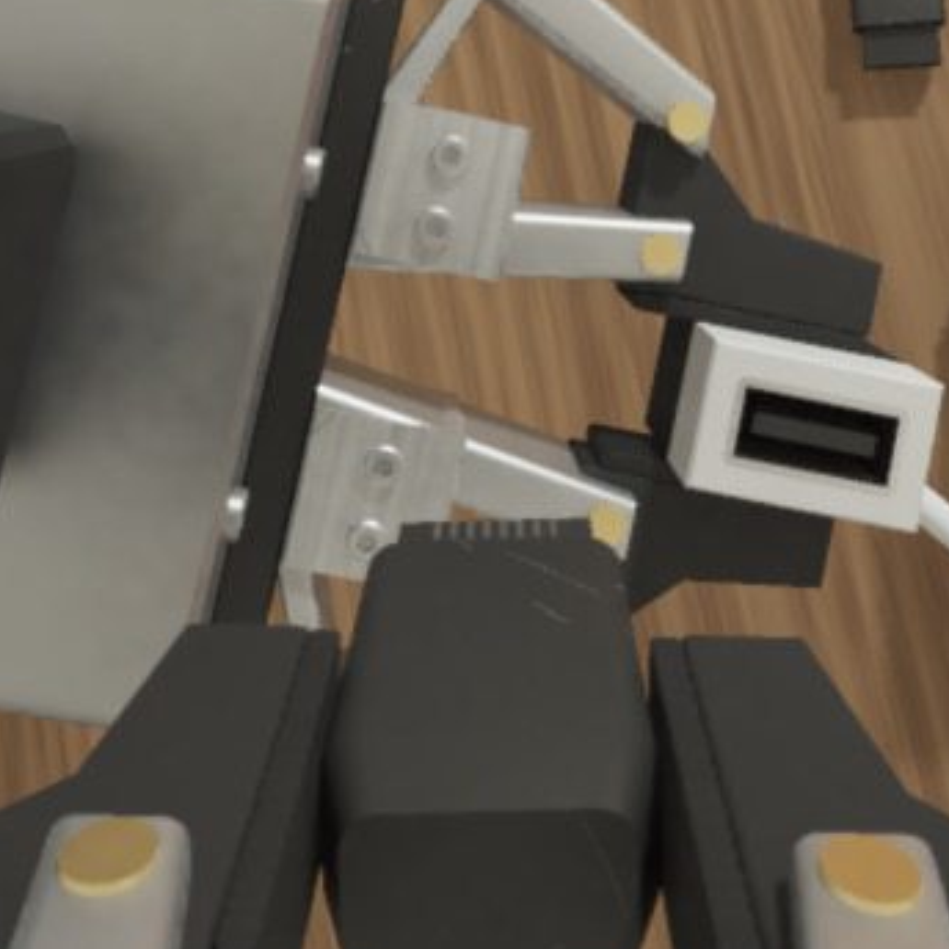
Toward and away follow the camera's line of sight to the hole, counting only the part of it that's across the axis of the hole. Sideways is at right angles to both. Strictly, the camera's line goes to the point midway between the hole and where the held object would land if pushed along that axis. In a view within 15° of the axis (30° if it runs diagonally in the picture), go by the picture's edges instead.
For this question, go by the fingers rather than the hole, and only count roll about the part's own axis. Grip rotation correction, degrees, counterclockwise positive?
-3°

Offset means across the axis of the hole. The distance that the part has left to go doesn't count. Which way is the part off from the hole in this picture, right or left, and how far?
Left, 32.8 mm

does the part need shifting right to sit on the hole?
yes

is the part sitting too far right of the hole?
no

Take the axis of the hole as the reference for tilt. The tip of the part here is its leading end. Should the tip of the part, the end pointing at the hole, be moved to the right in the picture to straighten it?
No

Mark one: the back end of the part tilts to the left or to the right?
left

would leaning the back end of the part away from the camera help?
no

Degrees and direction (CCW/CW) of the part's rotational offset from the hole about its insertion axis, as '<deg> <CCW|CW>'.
14 CCW

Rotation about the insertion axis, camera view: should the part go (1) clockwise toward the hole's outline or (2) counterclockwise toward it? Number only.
1

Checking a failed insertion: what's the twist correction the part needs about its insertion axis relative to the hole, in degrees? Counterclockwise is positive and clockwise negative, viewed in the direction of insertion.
-14°
